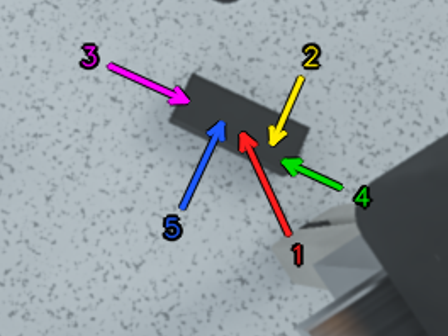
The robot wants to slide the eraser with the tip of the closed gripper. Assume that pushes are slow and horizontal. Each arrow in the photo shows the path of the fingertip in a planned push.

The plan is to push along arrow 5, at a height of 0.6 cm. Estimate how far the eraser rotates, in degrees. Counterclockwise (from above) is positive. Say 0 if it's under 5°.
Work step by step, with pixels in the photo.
The push goes from [182, 207] to [221, 123].
In the photo, it goes mostly up.
The center of mass is at [237, 124].
The push's line passes left of the center of mass.
Pushing up, left of the center of mass, turns it clockwise.
Answer: -33
